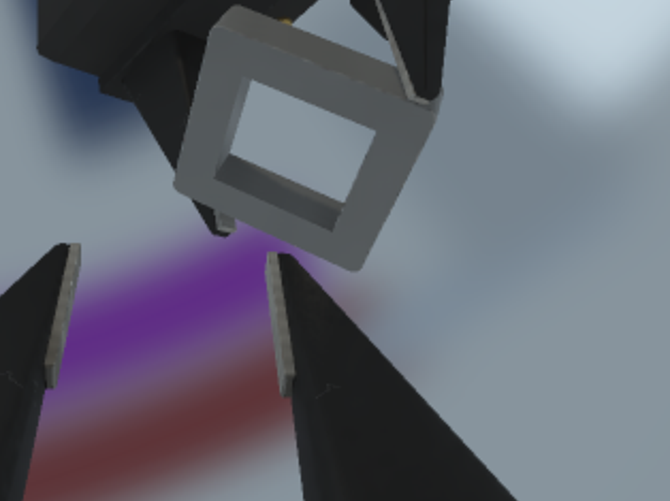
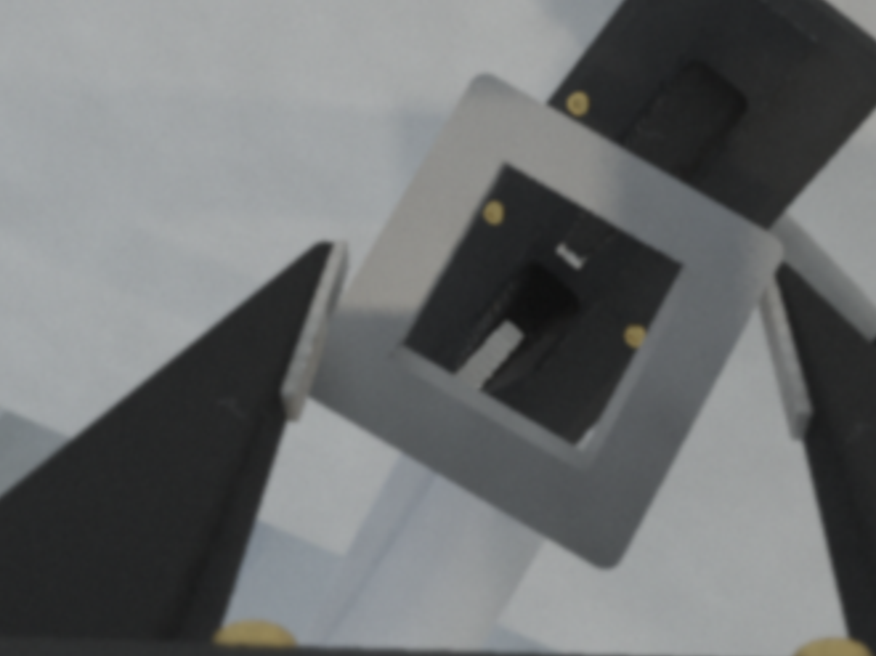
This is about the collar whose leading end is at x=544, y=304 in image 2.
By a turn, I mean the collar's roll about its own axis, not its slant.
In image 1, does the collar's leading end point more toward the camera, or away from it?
toward
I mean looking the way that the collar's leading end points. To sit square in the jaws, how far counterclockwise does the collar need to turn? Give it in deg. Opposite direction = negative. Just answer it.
+27.2
